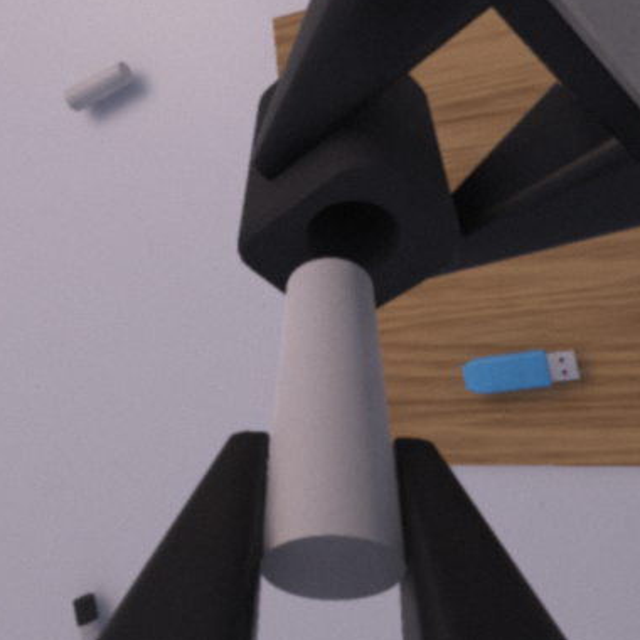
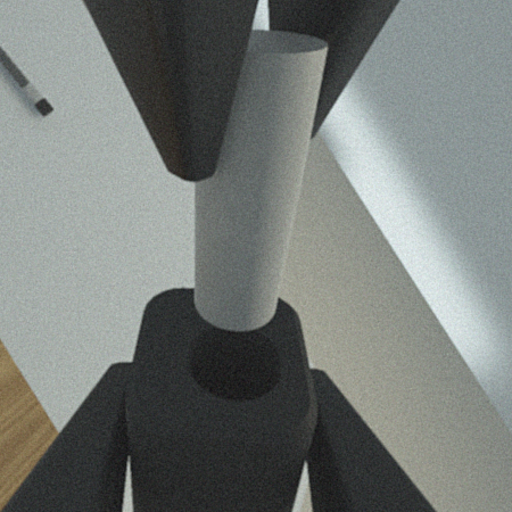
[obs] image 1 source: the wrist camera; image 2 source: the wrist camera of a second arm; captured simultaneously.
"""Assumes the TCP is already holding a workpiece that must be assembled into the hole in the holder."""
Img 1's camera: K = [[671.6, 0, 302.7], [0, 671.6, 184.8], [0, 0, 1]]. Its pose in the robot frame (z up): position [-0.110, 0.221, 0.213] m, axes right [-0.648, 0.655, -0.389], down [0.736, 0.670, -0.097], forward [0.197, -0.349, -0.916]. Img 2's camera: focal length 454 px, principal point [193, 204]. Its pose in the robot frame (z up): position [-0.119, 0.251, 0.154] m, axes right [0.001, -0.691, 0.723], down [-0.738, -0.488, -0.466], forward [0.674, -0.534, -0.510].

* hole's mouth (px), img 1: [352, 237]
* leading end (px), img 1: [329, 289]
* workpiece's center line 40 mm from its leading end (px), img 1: [332, 553]
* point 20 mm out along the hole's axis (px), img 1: [357, 333]
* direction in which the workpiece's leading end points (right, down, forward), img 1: [0.02, -0.61, 0.80]
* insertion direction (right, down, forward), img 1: [0.02, -0.61, 0.80]
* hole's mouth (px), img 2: [234, 359]
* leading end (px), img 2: [234, 301]
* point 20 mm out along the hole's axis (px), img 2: [245, 262]
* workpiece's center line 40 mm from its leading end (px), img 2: [259, 54]
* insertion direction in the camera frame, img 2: [-0.03, 0.87, 0.50]
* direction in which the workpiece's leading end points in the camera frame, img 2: [-0.03, 0.87, 0.50]
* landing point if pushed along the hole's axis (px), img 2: [231, 334]
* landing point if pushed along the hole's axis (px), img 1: [329, 255]
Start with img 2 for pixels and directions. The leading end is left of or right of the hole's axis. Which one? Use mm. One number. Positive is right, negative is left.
-0.9
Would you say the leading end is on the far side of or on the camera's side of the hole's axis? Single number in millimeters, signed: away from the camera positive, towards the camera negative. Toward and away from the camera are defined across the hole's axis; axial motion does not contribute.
5.4
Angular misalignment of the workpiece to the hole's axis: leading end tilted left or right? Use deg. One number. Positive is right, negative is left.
0
